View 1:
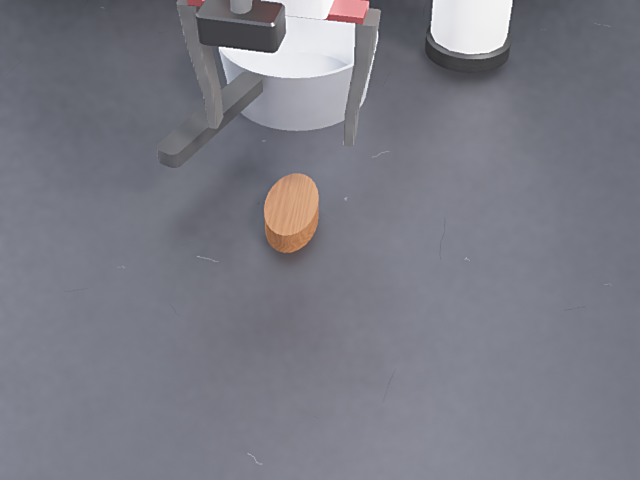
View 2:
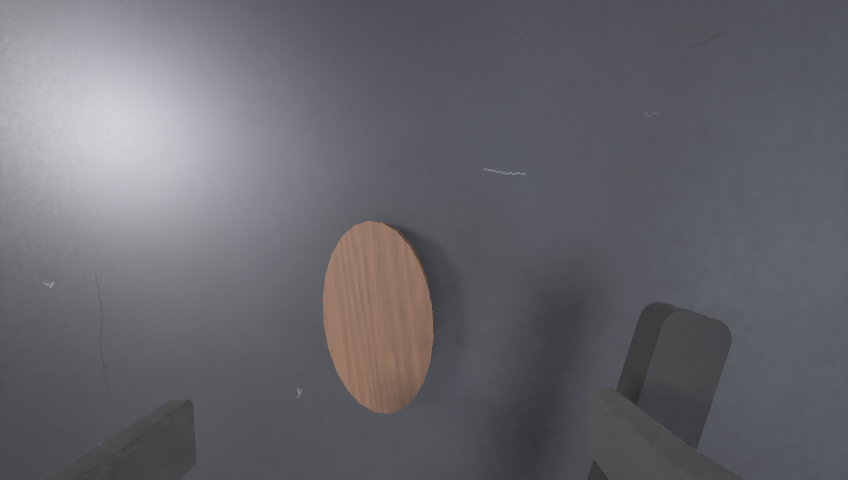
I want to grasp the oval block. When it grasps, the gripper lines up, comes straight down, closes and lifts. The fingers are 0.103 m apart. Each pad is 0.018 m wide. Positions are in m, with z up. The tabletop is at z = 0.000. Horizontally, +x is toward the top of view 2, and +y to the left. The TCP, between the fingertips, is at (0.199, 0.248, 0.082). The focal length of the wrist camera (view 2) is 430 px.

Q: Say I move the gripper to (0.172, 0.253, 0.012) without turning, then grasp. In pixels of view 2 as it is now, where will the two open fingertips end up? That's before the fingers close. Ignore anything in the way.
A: (272, 416) and (514, 409)

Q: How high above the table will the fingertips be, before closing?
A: 0.012 m

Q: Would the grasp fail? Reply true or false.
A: true

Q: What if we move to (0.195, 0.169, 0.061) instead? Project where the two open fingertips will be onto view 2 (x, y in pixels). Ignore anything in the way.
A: (483, 415) and (816, 406)

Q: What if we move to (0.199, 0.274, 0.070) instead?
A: (127, 415) and (482, 405)

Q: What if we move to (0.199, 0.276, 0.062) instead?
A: (140, 401) and (473, 391)

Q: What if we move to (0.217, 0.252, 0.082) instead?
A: (178, 366) and (574, 355)
